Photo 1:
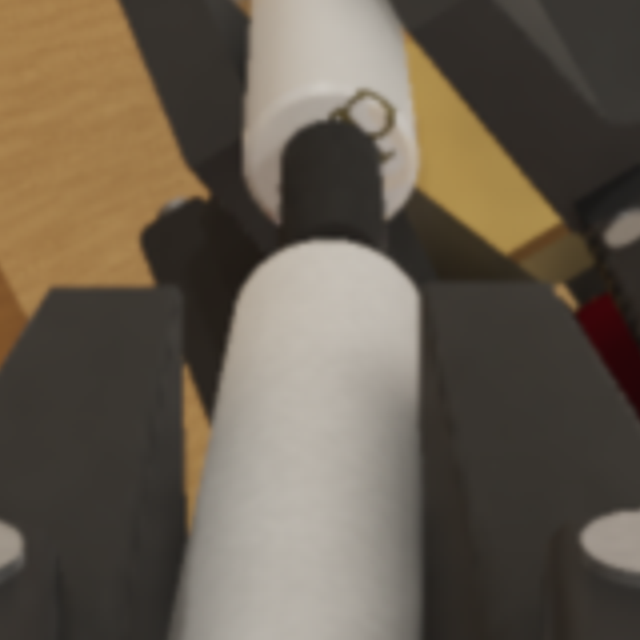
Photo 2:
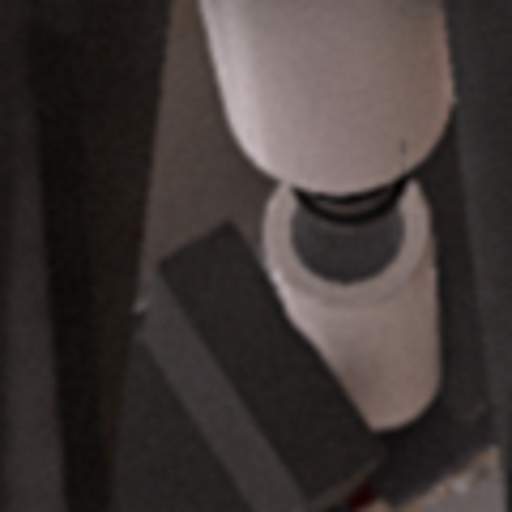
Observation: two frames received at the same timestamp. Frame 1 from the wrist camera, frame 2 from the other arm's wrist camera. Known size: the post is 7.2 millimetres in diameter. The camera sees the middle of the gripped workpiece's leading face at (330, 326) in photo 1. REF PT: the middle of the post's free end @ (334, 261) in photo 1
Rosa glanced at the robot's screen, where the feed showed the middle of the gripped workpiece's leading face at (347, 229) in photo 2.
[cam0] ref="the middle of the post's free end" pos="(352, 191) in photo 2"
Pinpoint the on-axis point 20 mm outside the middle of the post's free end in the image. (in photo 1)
(340, 443)
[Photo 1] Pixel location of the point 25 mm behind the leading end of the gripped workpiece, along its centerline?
(304, 567)
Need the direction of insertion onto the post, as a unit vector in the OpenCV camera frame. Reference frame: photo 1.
[0.00, -0.46, 0.89]
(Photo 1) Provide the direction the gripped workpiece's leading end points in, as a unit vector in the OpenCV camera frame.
[0.07, -0.38, 0.92]
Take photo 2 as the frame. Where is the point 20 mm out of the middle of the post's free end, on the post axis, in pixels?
(367, 303)
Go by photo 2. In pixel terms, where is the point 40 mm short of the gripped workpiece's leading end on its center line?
(373, 355)
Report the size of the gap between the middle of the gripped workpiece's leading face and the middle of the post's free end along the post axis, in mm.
12 mm
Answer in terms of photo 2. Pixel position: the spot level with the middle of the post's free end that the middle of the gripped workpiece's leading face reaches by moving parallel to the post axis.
(337, 158)
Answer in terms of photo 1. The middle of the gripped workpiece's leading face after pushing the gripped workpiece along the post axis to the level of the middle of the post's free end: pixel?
(327, 228)
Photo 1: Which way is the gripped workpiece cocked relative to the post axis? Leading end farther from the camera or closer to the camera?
farther
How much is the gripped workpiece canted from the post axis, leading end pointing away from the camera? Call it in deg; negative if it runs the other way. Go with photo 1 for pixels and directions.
5.3
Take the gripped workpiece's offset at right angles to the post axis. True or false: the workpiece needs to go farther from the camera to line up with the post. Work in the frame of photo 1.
True
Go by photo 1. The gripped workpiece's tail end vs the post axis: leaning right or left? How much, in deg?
left, 3.4 degrees
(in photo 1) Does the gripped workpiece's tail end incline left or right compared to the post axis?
left
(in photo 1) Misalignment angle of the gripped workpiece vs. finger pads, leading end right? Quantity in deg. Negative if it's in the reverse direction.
3.7
